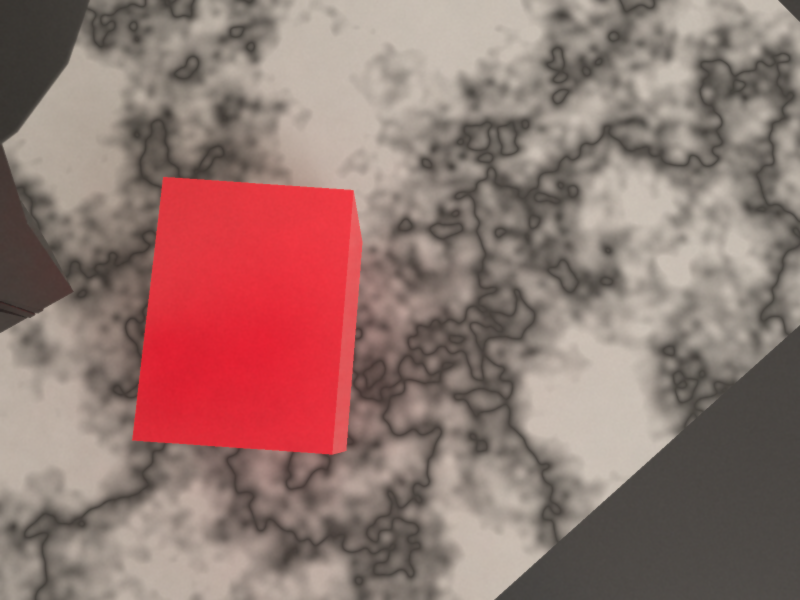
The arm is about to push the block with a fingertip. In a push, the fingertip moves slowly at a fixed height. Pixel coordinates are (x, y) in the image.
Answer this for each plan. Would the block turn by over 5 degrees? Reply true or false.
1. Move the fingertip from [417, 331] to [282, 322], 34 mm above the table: false
